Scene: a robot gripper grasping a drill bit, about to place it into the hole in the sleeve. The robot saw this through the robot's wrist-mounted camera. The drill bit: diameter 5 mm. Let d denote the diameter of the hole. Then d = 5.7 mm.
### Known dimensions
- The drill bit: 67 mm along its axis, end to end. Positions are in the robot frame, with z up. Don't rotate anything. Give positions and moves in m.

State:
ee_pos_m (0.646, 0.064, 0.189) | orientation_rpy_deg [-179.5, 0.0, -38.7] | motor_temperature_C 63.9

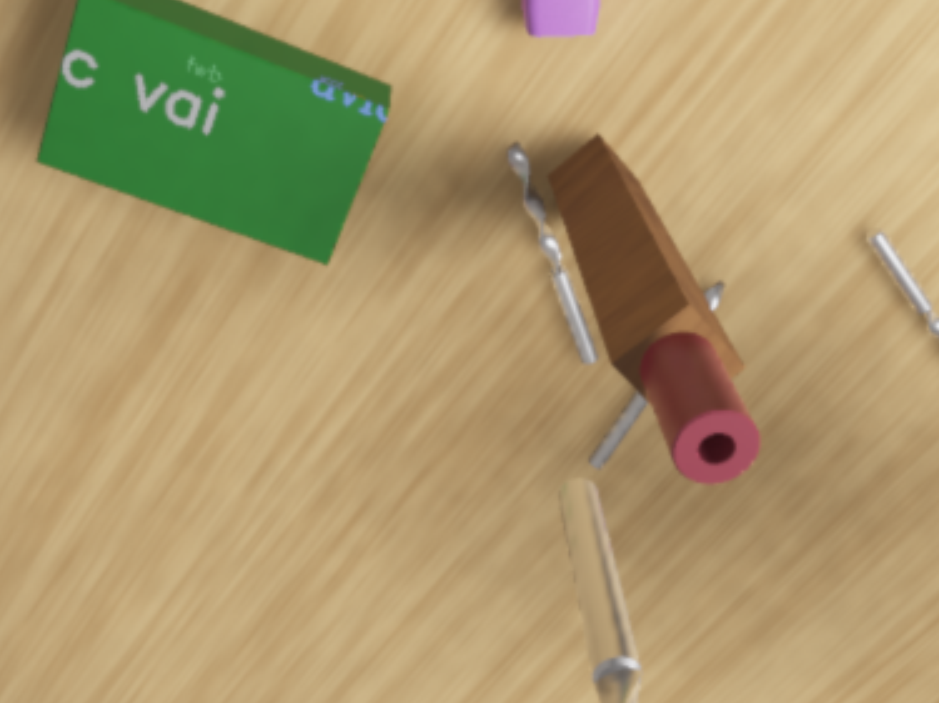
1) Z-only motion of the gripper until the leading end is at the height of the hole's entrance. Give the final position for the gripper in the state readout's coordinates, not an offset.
(0.646, 0.064, 0.166)
